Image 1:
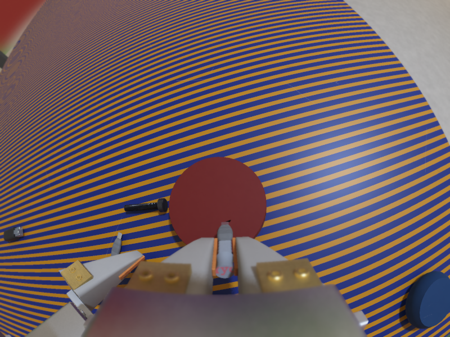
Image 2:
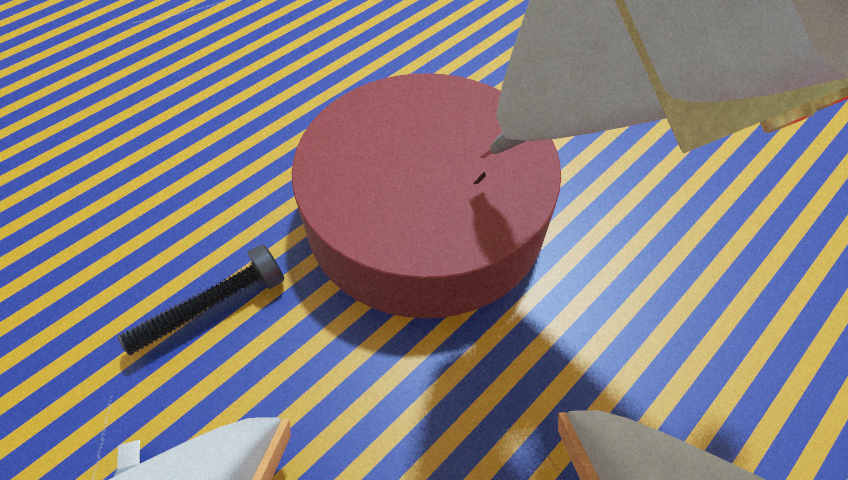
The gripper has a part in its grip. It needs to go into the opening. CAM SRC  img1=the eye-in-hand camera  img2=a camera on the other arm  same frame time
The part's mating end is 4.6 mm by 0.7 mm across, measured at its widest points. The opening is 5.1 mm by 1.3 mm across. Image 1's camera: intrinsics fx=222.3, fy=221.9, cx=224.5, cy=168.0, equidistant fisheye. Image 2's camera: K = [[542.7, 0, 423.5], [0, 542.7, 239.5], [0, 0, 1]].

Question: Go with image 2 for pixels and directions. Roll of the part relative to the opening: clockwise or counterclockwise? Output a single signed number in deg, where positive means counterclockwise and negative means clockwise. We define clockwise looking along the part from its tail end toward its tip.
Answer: -18
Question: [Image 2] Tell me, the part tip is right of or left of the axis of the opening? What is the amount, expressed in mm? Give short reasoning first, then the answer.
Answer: Tip at [487, 155], opening at [480, 178]
Gap along the axis ≈ 9.8 mm
Pushed straight in, it lands at [483, 181]
Its miss has a component of 3.3 px right
Scale that way ≈ 3.94 px/mm
Offset = 3.3 / 3.94 = 0.8 mm
Answer: Right, 0.8 mm
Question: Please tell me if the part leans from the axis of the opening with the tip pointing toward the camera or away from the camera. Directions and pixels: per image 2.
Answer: Away
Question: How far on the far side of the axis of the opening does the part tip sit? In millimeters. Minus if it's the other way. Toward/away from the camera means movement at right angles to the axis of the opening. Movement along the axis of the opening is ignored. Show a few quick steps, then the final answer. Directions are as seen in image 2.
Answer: Tip at [487, 155], opening at [480, 178]
Gap along the axis ≈ 9.8 mm
Pushed straight in, it lands at [483, 181]
Its miss has a component of 2.5 px toward the camera
Scale that way ≈ 3.01 px/mm
Offset = 2.5 / 3.01 = 0.8 mm
Answer: -0.8
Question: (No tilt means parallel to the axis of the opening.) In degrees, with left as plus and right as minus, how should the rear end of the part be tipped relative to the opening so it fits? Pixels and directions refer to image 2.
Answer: +26°
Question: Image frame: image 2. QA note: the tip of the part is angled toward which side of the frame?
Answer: Left
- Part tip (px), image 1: [224, 222]
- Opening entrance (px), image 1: [227, 221]
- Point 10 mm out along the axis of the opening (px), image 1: [224, 220]
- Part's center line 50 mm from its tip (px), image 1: [224, 270]
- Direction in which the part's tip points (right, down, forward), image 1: [0.00, -0.19, 0.98]
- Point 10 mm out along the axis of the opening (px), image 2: [484, 151]
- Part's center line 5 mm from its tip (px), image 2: [497, 148]
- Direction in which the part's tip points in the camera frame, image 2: [-0.39, 0.19, 0.90]
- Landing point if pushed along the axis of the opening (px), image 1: [227, 223]
